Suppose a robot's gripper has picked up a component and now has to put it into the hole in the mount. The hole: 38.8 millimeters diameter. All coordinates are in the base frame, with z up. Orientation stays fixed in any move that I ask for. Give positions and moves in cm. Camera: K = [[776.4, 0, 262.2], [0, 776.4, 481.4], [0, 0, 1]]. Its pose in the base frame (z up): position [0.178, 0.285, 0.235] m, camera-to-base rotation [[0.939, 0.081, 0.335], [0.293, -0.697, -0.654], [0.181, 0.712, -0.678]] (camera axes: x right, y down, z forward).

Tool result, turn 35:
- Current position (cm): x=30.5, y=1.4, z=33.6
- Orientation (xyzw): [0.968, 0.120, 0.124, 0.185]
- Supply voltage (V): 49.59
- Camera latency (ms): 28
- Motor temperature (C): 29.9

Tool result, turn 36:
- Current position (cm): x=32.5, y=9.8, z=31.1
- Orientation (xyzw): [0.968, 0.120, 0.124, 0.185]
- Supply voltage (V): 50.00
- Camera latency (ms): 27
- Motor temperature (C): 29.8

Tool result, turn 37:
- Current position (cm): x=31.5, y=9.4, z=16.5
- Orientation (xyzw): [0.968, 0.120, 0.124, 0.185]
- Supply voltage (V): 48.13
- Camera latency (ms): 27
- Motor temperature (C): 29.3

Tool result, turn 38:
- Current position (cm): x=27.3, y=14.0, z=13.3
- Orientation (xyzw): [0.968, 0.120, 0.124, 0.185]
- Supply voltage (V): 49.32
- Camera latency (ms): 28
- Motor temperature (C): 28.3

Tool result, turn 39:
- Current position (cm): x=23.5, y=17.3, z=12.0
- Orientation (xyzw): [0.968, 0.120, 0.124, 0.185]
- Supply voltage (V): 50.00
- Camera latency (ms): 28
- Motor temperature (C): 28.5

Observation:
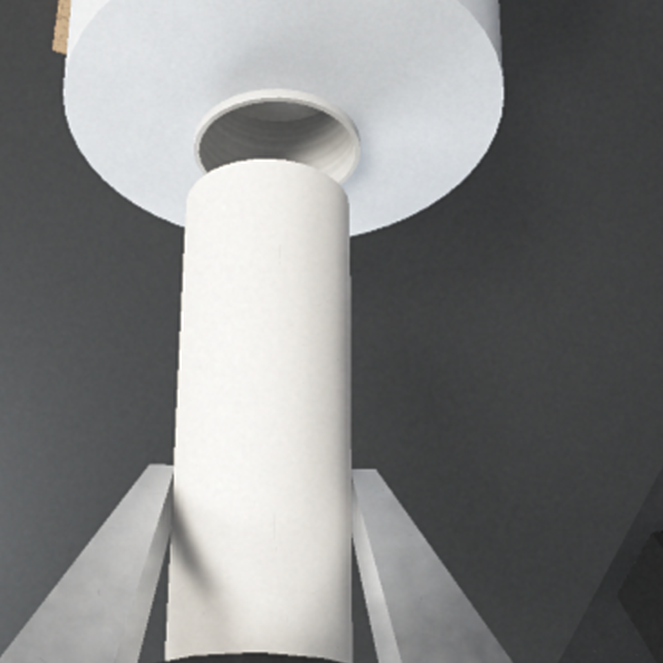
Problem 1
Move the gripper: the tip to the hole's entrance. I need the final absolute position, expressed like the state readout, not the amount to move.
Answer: x=24.0, y=17.8, z=9.8
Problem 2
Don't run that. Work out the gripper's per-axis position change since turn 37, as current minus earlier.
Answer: x=-8.0, y=7.9, z=-4.5
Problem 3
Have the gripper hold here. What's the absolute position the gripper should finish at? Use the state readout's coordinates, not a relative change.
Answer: x=23.5, y=17.3, z=12.0
